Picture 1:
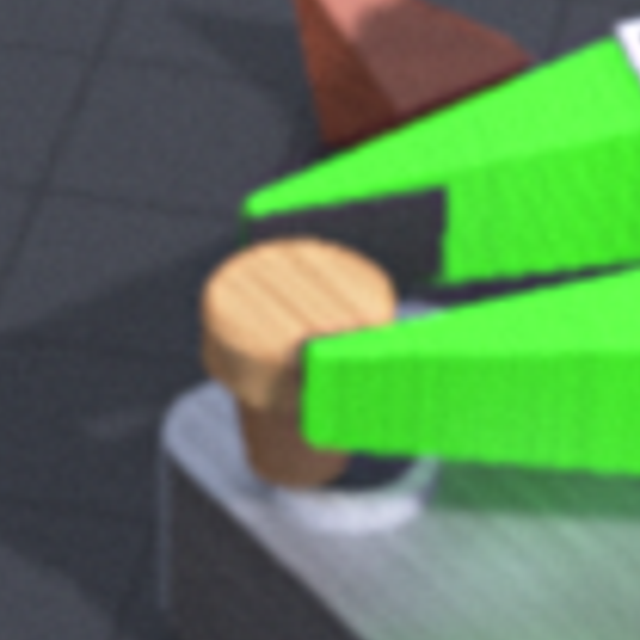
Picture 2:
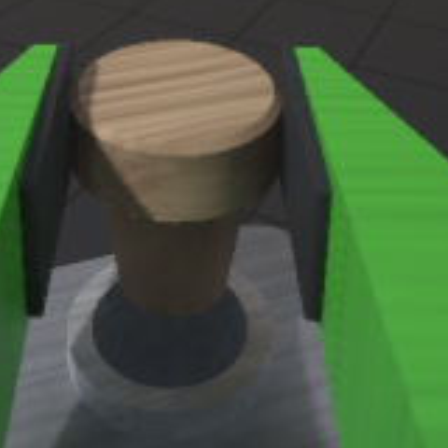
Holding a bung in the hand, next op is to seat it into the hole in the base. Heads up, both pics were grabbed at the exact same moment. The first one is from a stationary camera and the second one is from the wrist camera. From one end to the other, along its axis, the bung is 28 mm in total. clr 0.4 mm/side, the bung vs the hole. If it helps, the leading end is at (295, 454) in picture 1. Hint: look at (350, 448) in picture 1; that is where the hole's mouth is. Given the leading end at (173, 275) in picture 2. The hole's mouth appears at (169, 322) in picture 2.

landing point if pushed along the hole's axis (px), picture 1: (295, 455)
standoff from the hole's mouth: 0 mm
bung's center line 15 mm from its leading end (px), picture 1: (297, 370)
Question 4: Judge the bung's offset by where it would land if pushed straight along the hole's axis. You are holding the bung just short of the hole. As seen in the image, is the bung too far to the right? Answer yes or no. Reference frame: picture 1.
No
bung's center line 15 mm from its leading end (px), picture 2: (174, 176)
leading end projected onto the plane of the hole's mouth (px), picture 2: (173, 276)
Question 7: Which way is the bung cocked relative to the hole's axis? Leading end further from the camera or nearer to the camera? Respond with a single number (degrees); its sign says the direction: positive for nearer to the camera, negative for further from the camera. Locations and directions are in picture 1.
0.2
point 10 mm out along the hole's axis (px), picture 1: (352, 392)
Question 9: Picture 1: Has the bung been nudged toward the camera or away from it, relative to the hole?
Toward it
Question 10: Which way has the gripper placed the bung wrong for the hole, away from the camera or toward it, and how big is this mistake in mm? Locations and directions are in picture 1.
Toward the camera, 2 mm.
